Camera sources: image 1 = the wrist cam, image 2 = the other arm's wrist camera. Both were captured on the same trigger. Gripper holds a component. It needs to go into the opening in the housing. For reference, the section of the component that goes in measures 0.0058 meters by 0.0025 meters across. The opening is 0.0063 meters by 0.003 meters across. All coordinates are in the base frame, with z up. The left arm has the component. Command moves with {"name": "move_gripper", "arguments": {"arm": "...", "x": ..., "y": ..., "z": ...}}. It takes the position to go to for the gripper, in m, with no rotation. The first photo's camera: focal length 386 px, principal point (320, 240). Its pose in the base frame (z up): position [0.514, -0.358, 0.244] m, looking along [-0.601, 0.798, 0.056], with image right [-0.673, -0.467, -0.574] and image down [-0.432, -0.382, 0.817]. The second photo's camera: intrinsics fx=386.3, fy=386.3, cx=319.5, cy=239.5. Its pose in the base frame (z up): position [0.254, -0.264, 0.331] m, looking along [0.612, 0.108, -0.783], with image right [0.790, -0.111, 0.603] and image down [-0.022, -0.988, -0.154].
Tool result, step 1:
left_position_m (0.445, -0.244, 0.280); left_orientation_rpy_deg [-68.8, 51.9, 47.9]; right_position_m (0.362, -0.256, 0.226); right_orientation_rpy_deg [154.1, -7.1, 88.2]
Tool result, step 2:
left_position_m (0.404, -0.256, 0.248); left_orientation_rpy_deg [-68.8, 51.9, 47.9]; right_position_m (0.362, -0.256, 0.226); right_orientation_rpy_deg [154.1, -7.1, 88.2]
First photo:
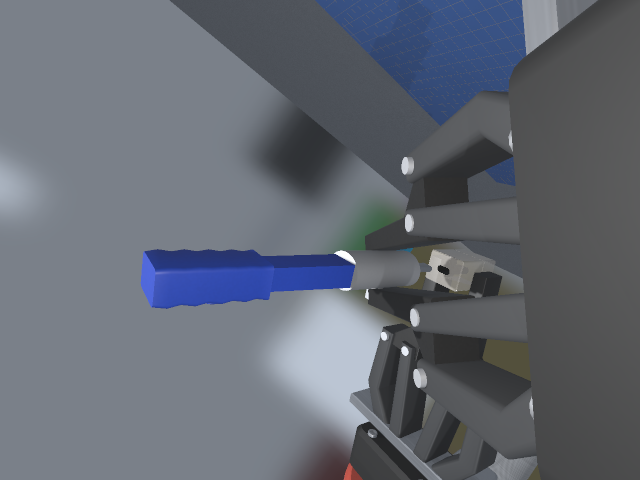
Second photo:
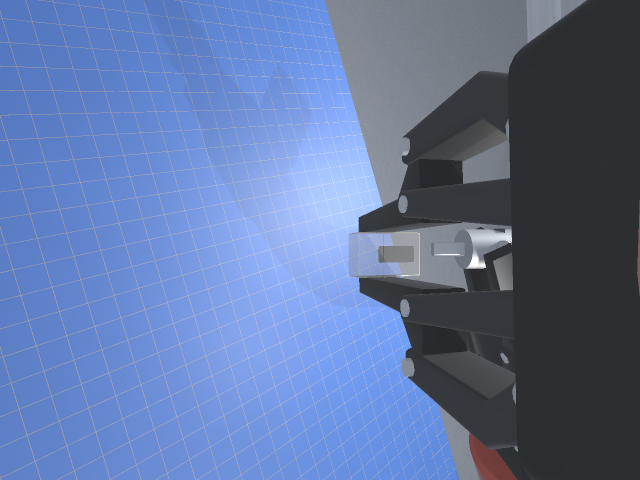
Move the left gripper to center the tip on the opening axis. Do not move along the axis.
{"name": "move_gripper", "arguments": {"arm": "left", "x": 0.404, "y": -0.258, "z": 0.249}}
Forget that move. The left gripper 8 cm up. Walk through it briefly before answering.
Now at (0.404, -0.256, 0.248)
Move by (0.000, 0.000, 0.080)
x: 0.404 + 0.000 = 0.404
y: -0.256 + 0.000 = -0.256
z: 0.248 + 0.080 = 0.328
Answer: {"name": "move_gripper", "arguments": {"arm": "left", "x": 0.404, "y": -0.256, "z": 0.328}}
